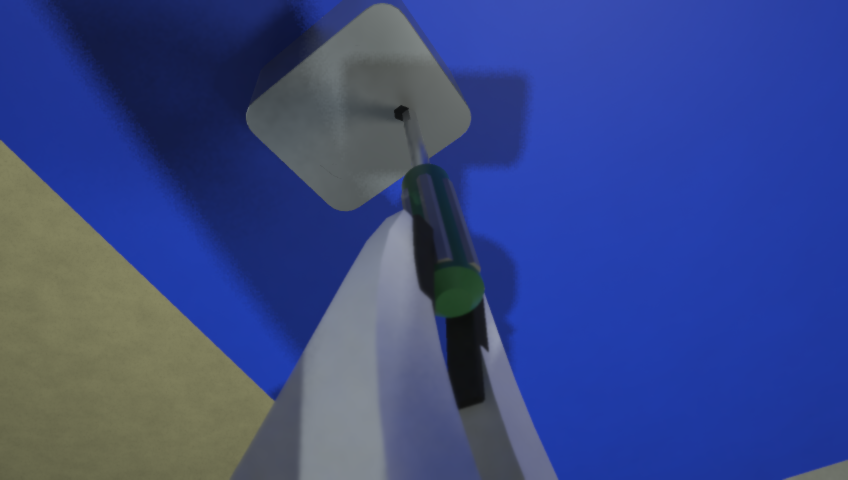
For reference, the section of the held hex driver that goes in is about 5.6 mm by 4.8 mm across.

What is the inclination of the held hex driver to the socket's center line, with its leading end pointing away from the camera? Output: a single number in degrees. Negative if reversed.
3

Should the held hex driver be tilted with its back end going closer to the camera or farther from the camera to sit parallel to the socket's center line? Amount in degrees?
3° farther

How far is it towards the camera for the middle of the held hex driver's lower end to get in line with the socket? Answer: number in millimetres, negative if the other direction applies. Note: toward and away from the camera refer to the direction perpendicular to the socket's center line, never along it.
1.6

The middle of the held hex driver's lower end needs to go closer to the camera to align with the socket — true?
yes
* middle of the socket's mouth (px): (402, 113)
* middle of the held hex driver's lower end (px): (409, 116)
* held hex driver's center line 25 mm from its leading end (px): (416, 145)
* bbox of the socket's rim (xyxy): [394, 105, 409, 121]
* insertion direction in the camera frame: [-0.14, -0.61, 0.78]
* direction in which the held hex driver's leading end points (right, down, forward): [-0.11, -0.56, 0.82]

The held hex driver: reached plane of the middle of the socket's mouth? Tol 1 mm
yes
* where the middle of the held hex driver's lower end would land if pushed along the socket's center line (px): (409, 115)
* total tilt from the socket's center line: 3°
